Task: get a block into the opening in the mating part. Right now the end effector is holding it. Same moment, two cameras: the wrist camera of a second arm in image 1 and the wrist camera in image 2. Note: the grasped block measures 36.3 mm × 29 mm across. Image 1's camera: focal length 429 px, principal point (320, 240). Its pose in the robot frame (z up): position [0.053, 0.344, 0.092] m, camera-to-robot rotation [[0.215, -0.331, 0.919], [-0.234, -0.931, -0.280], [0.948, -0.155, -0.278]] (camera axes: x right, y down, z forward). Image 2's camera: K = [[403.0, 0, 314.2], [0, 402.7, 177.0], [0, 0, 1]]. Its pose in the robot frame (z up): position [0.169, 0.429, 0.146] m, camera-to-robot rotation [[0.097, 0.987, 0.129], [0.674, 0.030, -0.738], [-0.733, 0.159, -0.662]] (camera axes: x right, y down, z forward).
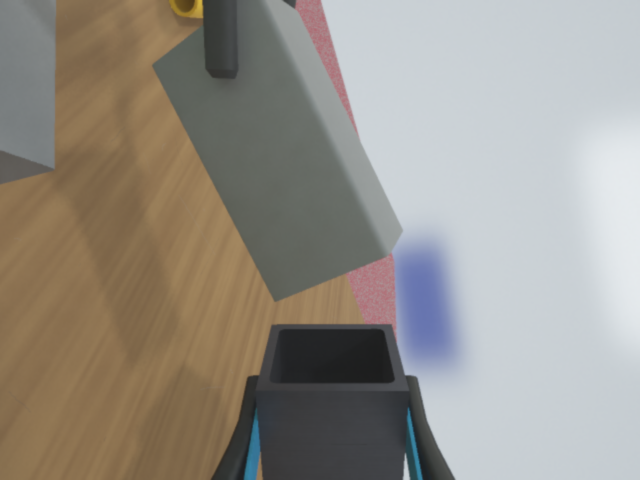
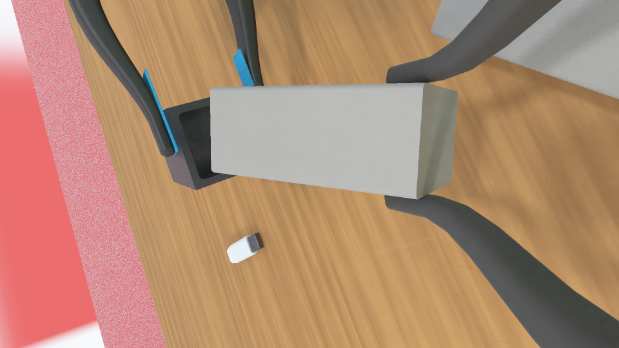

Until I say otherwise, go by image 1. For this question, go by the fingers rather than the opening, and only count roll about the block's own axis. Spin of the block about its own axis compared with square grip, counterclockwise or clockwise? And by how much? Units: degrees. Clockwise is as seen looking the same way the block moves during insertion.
Counterclockwise, 2°
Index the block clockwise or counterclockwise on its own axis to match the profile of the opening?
Counterclockwise
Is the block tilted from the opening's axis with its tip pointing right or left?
Right
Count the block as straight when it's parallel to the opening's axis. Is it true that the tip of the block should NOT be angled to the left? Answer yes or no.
no
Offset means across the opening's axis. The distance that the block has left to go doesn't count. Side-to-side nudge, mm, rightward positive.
-3.2 mm
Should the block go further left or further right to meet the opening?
left
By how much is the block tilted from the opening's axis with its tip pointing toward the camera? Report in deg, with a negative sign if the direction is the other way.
+13
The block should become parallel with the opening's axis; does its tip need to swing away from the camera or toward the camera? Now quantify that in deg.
Away, 13°
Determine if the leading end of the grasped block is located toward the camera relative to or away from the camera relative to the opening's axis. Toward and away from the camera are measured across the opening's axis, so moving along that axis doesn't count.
Toward
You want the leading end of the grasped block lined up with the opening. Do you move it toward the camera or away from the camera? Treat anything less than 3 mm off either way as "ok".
ok
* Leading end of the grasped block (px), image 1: (341, 264)
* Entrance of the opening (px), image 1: (331, 353)
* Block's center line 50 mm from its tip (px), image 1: (264, 109)
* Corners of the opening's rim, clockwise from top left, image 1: (279, 329), (383, 328), (396, 383), (268, 383)
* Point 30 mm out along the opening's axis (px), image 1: (331, 268)
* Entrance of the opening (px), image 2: (229, 135)
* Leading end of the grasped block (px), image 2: (246, 129)
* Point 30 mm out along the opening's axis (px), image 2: (253, 133)
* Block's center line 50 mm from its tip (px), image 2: (368, 136)
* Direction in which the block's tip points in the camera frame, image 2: [-0.85, -0.10, 0.52]
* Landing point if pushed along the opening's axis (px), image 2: (221, 132)
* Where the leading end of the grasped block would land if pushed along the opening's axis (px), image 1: (341, 357)
